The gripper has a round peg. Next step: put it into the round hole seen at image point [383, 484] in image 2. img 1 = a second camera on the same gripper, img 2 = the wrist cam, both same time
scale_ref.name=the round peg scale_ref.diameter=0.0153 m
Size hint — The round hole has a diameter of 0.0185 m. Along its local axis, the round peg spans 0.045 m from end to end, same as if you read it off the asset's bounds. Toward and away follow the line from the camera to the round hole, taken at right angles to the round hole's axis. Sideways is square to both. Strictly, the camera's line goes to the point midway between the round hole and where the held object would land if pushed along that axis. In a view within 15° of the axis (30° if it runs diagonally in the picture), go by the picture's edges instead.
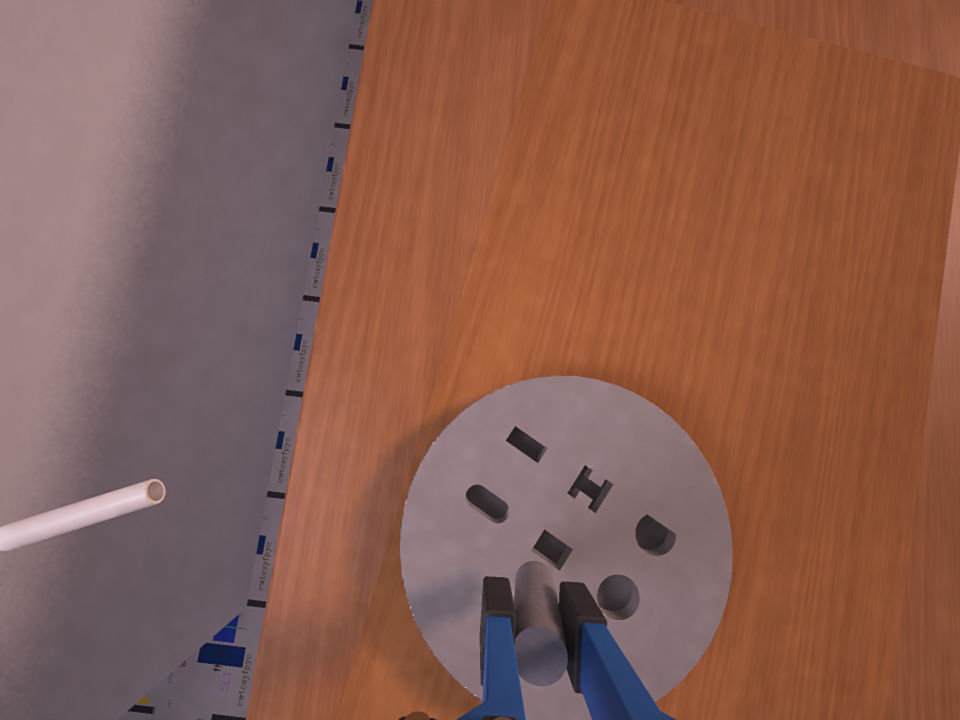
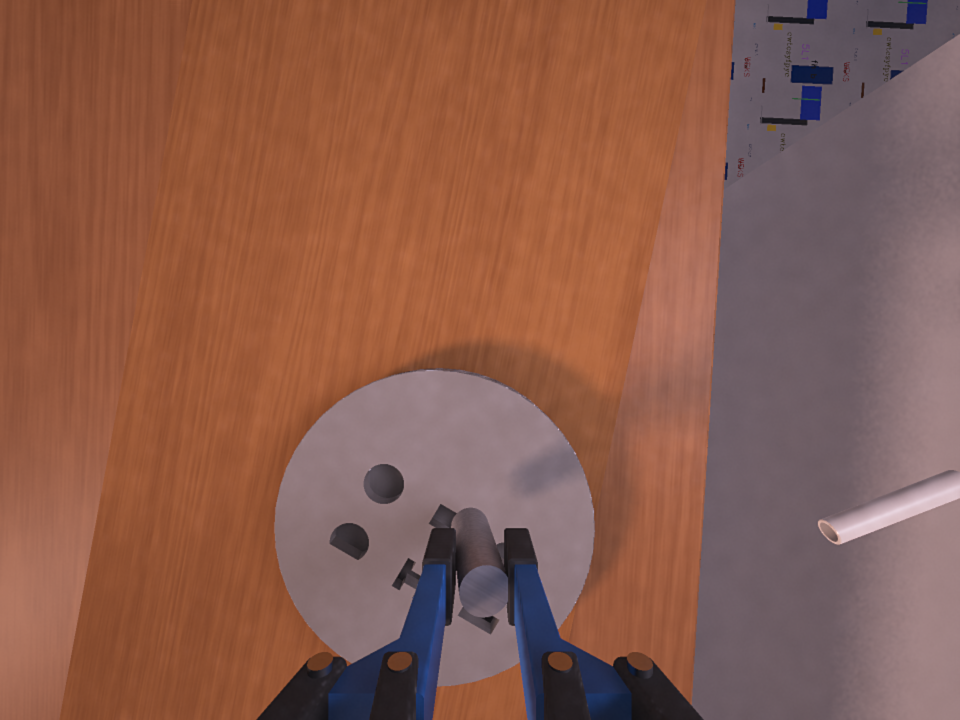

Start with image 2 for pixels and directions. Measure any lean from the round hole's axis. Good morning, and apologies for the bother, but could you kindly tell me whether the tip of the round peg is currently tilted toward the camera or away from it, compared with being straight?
Away

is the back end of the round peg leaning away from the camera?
no

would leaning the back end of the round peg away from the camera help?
yes

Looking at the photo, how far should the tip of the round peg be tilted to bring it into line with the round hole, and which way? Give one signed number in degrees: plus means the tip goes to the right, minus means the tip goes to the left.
6°

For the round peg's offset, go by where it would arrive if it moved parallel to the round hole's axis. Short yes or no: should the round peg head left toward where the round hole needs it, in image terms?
Yes
